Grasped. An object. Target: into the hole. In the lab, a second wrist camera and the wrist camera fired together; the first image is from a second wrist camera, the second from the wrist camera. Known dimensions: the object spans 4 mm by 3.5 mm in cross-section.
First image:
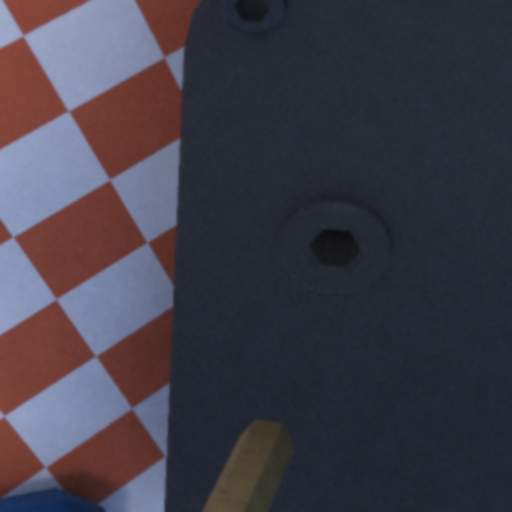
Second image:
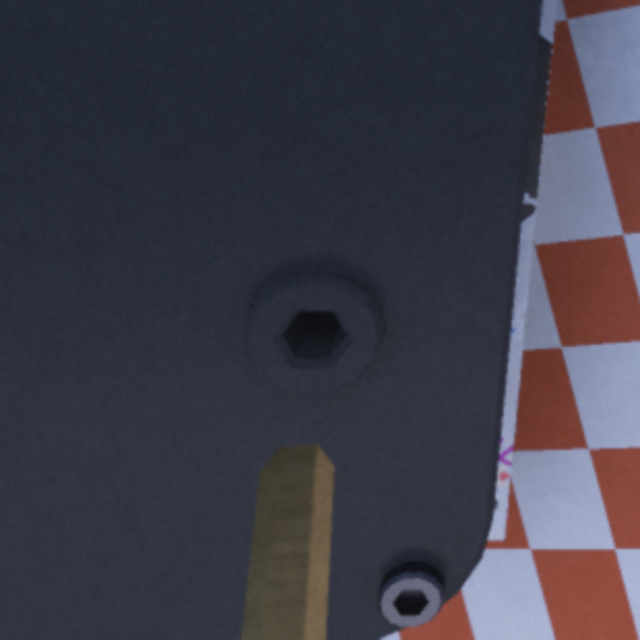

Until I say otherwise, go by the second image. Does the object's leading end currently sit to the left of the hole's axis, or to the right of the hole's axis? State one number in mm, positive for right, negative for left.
1.1
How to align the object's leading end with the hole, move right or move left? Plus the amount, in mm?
Left, 1.1 mm
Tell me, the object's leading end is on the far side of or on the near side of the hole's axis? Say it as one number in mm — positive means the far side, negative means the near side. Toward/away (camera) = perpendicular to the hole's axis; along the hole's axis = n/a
-2.8
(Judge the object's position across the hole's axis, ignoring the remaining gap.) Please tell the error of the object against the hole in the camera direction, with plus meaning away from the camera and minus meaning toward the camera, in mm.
-2.8 mm
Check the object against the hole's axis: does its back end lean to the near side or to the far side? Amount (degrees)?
Far side, 7°
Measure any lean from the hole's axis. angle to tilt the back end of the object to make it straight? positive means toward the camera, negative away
+7°
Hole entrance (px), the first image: (334, 251)
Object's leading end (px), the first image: (268, 440)
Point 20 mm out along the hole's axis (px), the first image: (287, 440)
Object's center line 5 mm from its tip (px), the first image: (245, 490)
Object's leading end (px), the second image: (297, 465)
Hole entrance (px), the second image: (313, 338)
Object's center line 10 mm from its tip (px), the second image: (286, 608)
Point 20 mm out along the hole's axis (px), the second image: (257, 531)
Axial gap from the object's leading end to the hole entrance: 17.7 mm
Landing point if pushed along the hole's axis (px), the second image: (340, 306)
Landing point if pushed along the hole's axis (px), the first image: (312, 274)
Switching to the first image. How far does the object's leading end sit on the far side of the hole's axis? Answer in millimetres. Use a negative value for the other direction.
2.8
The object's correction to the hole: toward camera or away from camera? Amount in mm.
Toward camera, 2.8 mm.
